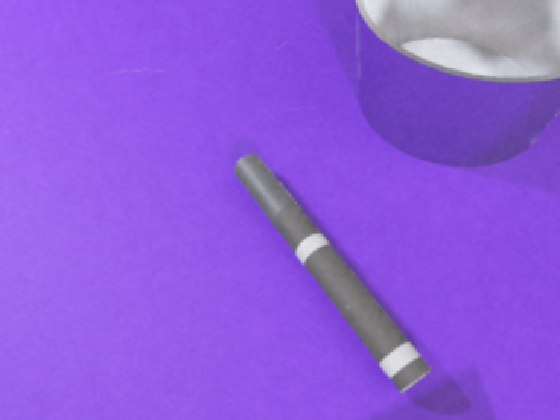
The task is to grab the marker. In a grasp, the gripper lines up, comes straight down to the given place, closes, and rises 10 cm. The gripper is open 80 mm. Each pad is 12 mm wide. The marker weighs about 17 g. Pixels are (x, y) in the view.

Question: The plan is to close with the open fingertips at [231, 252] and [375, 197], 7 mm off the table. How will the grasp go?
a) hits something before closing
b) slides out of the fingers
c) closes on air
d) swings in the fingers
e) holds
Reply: e
